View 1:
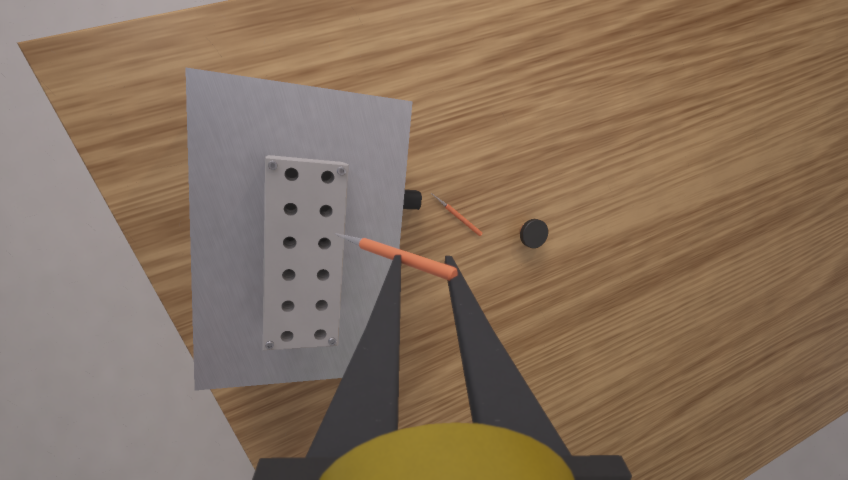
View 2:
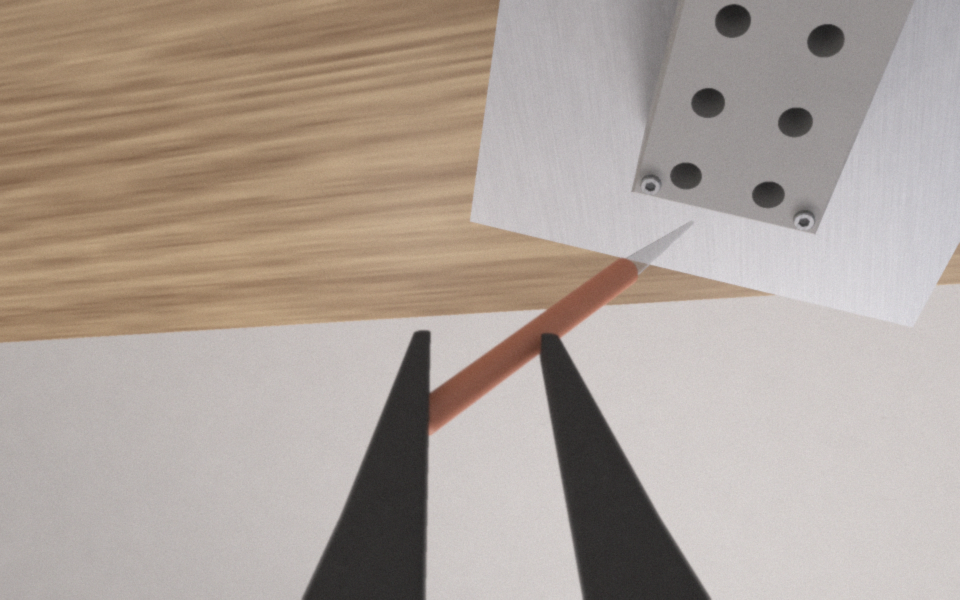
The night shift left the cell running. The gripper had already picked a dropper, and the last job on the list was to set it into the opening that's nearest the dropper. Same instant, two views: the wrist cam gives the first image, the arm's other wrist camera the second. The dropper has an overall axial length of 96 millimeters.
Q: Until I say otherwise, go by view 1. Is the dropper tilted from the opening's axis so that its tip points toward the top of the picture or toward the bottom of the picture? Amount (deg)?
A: 2 degrees up
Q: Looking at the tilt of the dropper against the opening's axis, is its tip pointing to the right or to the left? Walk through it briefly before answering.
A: Tip at (335, 233)
50 mm back along its center line: (388, 252)
If it were straight, that would be at (345, 255)
The difference has a component of 45.0 px to the right
At about 1.91 px/mm, that's 45.0 / 1.91 = 23.6 mm
Its rear end leans asin(23.6 / 50) = 28° that way, so its tip points to the left
So: Left
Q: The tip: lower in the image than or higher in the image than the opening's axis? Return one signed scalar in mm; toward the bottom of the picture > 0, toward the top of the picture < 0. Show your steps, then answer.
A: Tip at (335, 233), opening at (326, 211)
Gap along the axis ≈ 69.7 mm
Pushed straight in, it lands at (327, 214)
Its miss has a component of 3.8 px toward the bottom of the picture
Scale that way ≈ 1.25 px/mm
Offset = 3.8 / 1.25 = 3.0 mm
So: 3.0
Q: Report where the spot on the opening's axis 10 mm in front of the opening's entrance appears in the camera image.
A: (327, 213)
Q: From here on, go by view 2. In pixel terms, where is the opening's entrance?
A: (708, 103)
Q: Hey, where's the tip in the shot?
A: (692, 222)
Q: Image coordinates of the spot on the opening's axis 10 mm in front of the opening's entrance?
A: (706, 118)
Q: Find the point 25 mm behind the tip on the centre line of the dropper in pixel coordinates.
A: (634, 264)
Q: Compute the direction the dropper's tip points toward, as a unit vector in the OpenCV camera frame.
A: [0.66, -0.43, 0.62]
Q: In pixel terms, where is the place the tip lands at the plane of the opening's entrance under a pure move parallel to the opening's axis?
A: (708, 93)
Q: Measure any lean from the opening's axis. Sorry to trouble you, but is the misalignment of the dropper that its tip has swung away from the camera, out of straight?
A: Yes
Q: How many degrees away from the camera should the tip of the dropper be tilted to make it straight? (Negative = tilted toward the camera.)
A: -4°
